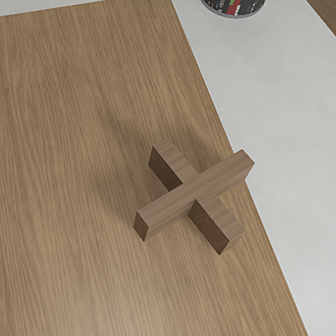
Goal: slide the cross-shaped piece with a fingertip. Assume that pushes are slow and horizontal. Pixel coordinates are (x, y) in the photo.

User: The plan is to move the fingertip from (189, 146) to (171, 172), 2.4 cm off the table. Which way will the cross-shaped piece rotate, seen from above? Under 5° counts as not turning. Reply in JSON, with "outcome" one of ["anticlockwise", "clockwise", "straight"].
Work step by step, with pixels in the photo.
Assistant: In the photo, it goes mostly down.
The center of mass is at (193, 195). Projected to the push's height, it's at (194, 191).
The push's line passes left of the center of mass.
Pushing down, left of the center of mass, turns it counterclockwise.
Answer: {"outcome": "anticlockwise"}
